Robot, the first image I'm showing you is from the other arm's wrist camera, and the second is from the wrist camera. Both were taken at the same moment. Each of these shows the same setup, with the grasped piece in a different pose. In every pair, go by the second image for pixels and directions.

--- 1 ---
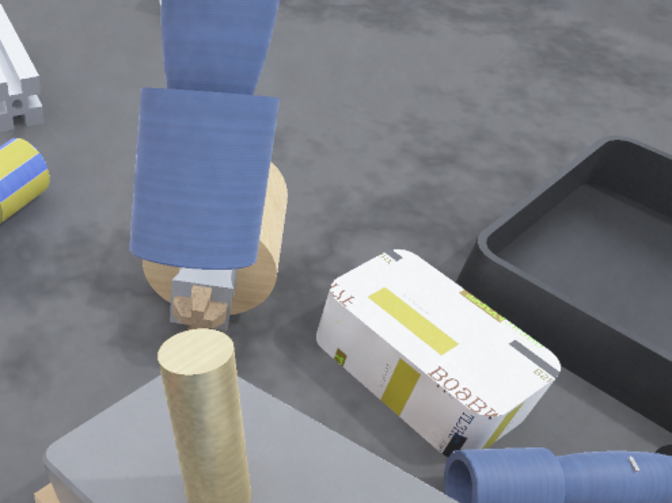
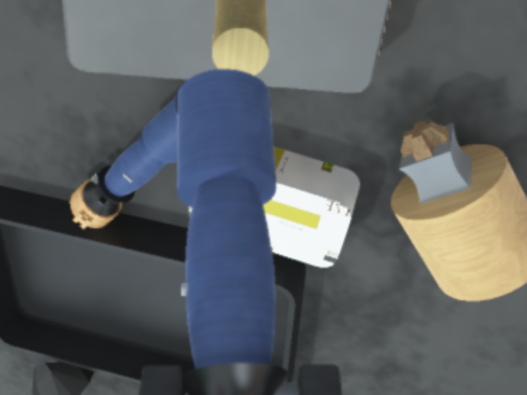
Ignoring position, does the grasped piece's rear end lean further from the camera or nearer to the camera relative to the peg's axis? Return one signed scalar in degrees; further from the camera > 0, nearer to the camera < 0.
22

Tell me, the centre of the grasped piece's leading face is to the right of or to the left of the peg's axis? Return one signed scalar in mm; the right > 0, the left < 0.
-3.1

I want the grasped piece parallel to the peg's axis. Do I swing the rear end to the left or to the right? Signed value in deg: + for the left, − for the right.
3
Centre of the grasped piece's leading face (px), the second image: [223, 96]
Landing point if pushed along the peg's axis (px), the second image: [226, 52]

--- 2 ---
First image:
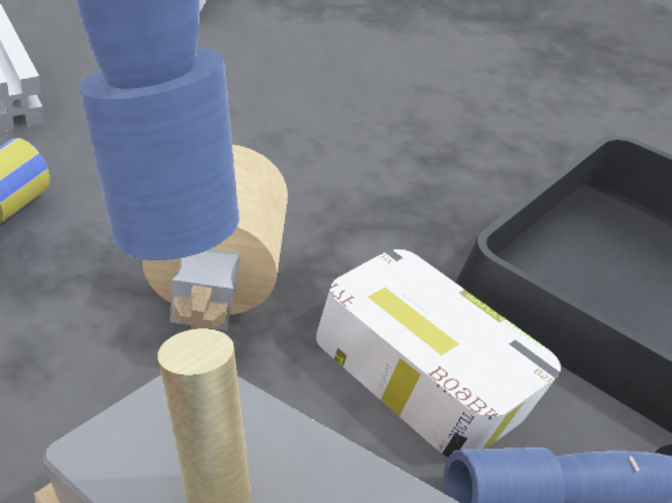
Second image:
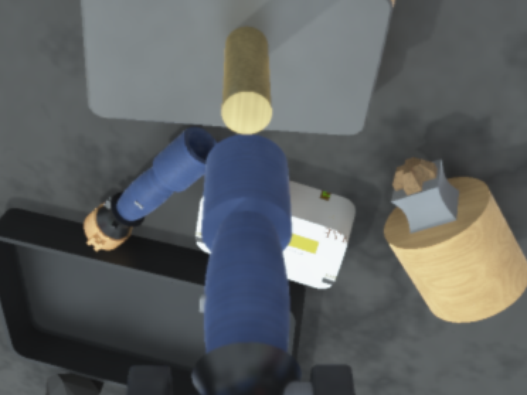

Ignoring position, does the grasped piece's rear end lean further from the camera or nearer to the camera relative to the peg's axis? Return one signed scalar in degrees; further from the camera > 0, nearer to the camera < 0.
0

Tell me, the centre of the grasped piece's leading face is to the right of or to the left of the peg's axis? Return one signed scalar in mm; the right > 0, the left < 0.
0.0

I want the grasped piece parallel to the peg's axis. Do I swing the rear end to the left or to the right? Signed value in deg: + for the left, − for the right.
0
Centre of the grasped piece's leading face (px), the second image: [246, 166]
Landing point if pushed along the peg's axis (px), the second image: [246, 113]

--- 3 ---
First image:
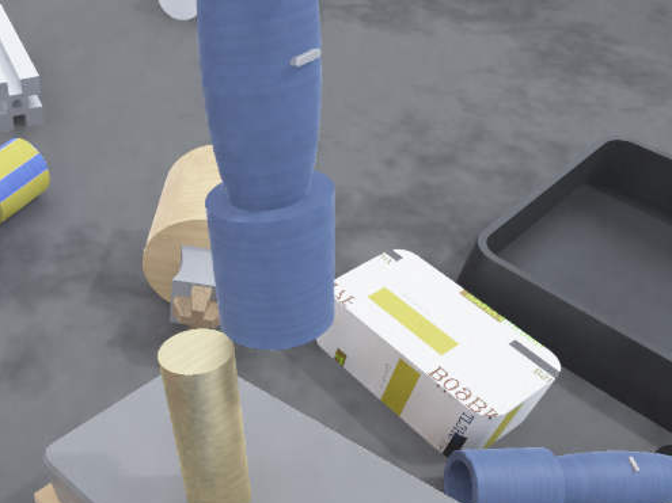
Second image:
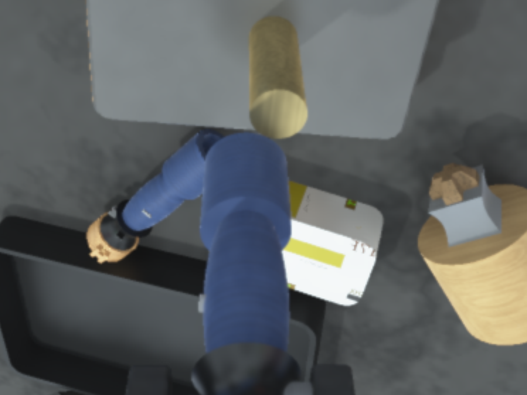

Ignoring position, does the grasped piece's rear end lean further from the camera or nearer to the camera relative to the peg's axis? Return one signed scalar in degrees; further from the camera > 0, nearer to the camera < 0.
0

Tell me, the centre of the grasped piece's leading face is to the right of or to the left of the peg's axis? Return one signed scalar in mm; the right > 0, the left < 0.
-7.3

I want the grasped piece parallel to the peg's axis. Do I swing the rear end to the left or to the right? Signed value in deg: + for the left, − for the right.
0
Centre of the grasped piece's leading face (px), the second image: [245, 165]
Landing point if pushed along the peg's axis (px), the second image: [245, 160]

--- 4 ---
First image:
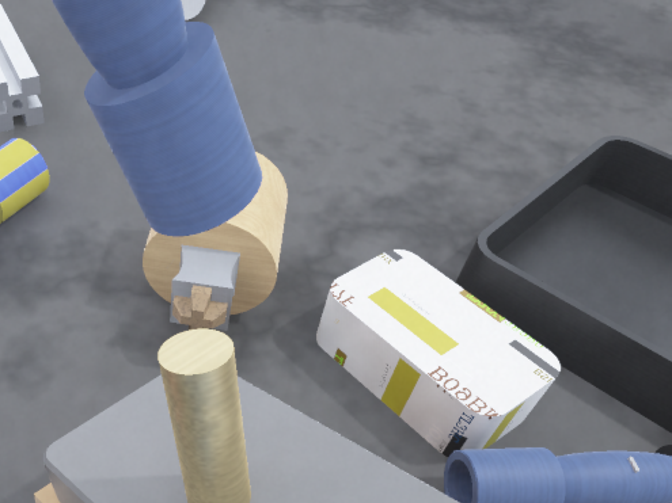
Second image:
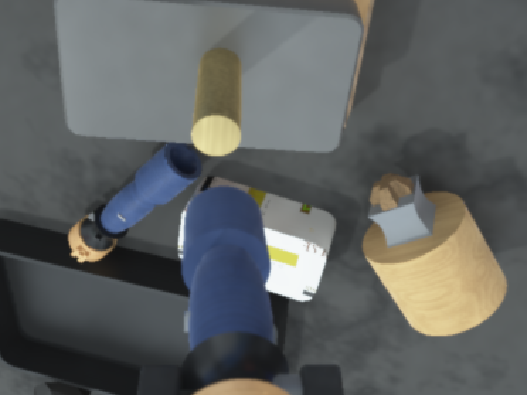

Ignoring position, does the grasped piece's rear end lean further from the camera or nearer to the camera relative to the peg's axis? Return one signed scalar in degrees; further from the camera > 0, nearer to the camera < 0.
-15

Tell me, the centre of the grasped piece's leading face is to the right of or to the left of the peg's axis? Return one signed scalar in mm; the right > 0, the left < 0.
2.7

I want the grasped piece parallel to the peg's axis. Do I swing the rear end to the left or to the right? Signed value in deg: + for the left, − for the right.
3
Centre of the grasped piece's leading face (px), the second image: [223, 221]
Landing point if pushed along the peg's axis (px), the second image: [225, 162]

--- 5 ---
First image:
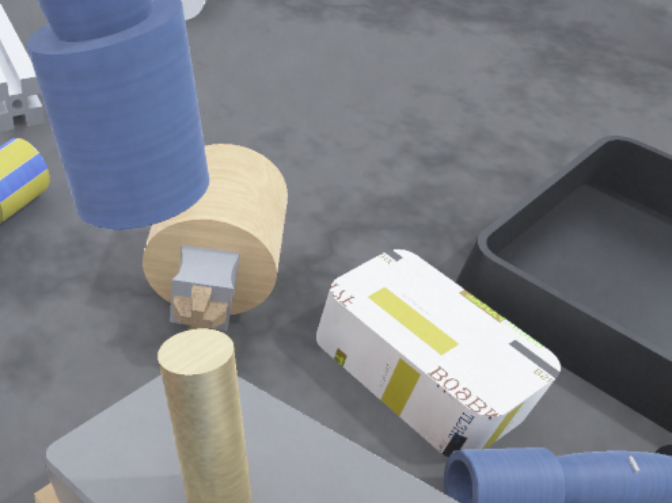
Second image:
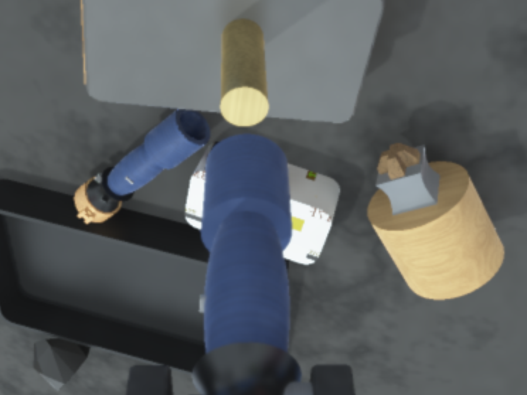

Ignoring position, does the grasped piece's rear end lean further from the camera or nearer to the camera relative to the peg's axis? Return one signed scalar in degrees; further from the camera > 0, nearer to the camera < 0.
-3

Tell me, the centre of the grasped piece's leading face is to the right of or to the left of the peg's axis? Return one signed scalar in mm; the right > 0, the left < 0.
0.2

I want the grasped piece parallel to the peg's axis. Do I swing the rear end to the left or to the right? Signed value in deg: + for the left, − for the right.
-1
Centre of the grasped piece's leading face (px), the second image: [246, 166]
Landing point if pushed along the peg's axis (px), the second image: [244, 91]

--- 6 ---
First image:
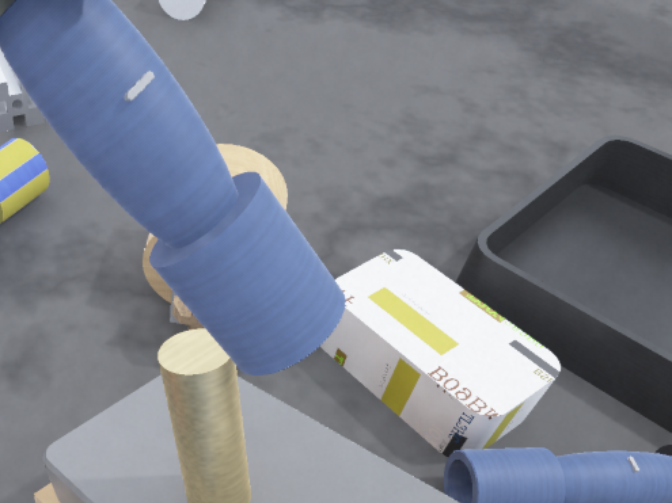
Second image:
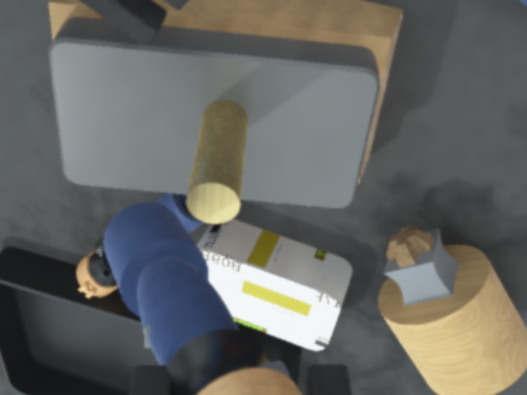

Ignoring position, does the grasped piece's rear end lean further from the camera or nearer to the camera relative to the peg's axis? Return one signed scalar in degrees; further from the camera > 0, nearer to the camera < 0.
-23

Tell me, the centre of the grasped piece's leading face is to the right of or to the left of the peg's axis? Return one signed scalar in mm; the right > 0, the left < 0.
-13.7

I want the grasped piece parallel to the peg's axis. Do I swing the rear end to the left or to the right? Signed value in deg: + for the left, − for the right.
19
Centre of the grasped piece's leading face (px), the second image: [143, 238]
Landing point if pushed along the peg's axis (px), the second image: [148, 218]
